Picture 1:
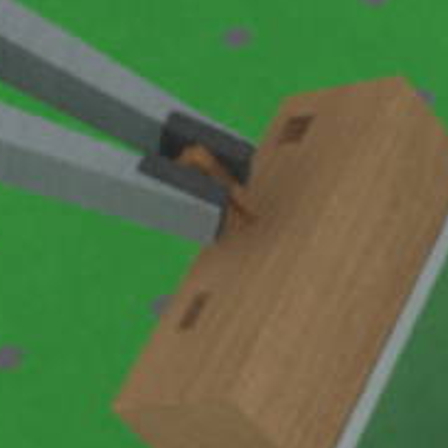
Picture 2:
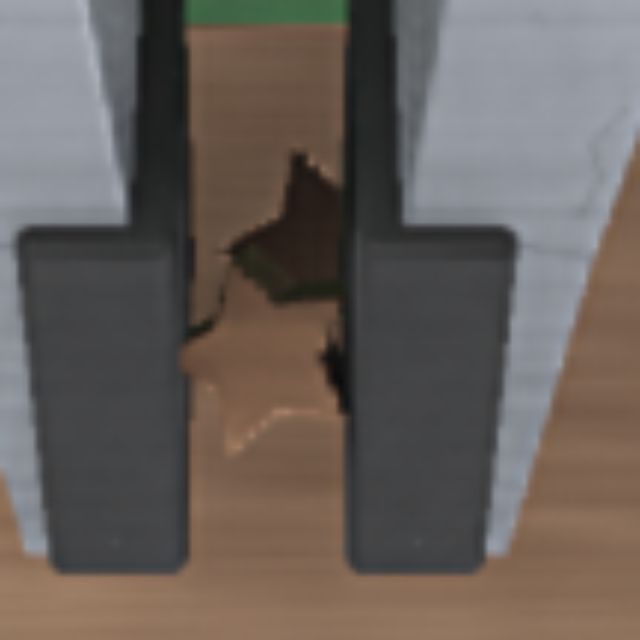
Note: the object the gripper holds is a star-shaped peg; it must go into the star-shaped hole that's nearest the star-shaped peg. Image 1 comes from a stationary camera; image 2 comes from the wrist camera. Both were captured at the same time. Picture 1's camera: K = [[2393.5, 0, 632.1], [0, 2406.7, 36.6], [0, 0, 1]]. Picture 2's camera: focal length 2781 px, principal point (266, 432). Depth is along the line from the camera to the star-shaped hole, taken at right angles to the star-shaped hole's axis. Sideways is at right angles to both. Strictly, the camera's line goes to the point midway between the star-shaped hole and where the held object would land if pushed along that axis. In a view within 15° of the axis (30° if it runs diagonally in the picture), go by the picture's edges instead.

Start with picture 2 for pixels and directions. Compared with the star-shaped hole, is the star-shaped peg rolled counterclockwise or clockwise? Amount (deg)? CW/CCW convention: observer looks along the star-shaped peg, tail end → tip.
0°

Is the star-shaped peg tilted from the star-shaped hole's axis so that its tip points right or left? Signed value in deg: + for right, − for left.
2

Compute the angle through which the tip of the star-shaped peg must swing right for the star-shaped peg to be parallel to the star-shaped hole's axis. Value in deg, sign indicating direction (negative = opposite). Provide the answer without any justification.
-2

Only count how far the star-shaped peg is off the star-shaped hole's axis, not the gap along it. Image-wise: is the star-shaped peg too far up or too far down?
Too far down

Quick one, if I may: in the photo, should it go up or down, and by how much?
Up, 4 mm

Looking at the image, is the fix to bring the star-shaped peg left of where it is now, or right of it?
The fix is to bring it right.
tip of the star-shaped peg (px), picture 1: (246, 217)
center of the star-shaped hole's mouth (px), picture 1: (245, 217)
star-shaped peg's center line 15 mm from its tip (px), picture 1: (209, 179)
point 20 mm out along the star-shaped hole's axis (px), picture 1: (197, 165)
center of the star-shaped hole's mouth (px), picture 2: (327, 250)
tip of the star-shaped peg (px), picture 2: (280, 327)
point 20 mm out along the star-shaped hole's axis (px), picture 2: (337, 261)
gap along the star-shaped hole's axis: 2 mm
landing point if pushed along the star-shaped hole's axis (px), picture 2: (280, 324)
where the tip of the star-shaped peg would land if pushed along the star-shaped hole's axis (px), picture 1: (252, 223)
